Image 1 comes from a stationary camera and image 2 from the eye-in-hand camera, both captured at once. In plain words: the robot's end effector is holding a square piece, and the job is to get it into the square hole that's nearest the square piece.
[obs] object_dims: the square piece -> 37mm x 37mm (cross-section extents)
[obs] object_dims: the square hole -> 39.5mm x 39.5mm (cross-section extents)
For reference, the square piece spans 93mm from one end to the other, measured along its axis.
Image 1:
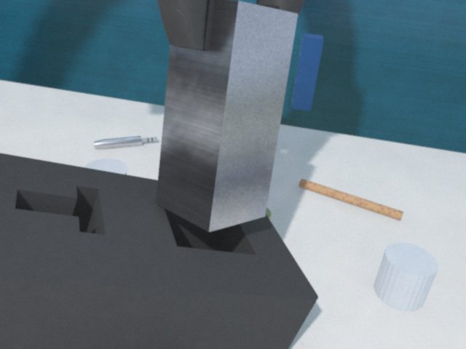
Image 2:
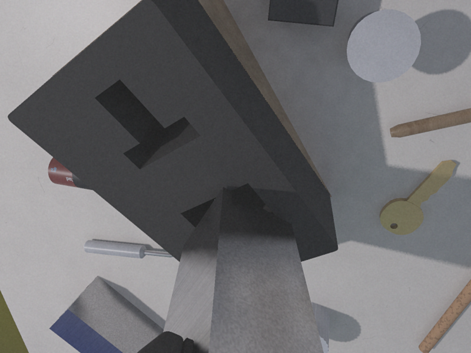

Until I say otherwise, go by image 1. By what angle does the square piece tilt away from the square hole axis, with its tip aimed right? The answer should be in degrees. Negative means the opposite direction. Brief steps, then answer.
Tip at (210, 210)
50 mm back along its center line: (223, 105)
If it were straight, that would be at (250, 115)
The difference has a component of 28.9 px left
At about 2.28 px/mm, that's 28.9 / 2.28 = 12.7 mm
Its back end leans asin(12.7 / 50) = 15° that way, so its tip points right
So: 15
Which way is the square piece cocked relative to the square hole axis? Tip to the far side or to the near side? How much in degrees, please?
near side, 7°
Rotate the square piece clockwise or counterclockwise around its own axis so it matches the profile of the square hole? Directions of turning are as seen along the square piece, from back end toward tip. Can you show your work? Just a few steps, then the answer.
Across its tip, its midline runs from (185, 197) to (238, 223)
Matched to the square hole, that would run from (198, 196) to (224, 225)
So it's rolled about 24° counterclockwise
So: clockwise
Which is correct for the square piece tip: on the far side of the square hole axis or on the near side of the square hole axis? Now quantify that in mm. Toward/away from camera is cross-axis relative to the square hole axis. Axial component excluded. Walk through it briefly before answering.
Image 1: tip at (210, 210), square hole at (206, 224)
Image 2: tip at (236, 234), square hole at (236, 224)
Let g be the gap along the axis, d the offset away from image 1's camera, and s the offset to the right in image 1
s ≈ -1.0 mm
In image 1 it looks 7.0 mm out along the axis: 0.86 g + 0.5 d = 7.0
In image 2 it looks 0.8 mm across the axis (right is positive): 0.98 d + 0.19 s = 0.8
Solving: g = 7.6 mm, d = 1.0 mm
So: far side, 1.0 mm
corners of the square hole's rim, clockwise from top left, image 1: (160, 195), (230, 206), (256, 255), (177, 246)
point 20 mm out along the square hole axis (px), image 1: (221, 189)
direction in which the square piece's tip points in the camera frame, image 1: [-0.13, 0.95, 0.27]
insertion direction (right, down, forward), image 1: [-0.36, 0.85, 0.39]
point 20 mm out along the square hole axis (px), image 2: (232, 257)
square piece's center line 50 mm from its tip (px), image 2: (236, 319)
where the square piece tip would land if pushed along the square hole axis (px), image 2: (238, 222)
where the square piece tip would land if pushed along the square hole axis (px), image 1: (205, 222)
